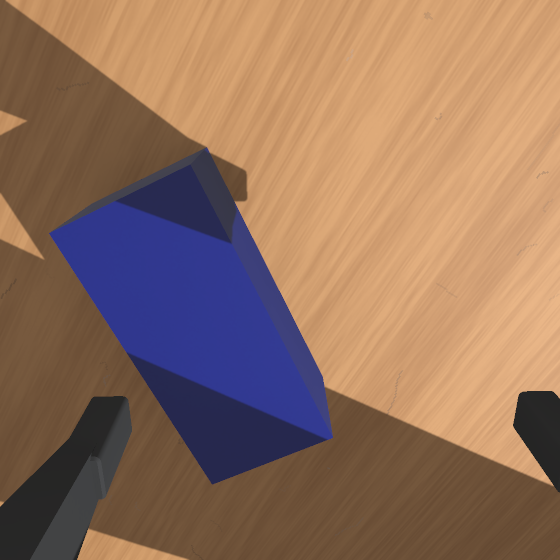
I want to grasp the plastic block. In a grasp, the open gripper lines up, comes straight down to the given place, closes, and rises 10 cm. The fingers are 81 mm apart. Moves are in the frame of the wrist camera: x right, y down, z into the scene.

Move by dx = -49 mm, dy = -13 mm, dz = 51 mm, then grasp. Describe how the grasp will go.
A finger hits the plastic block on the way in.

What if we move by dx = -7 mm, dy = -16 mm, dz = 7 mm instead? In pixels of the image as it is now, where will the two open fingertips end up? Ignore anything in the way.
[107, 332] and [469, 328]

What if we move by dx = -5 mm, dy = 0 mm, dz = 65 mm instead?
[171, 364] and [414, 361]
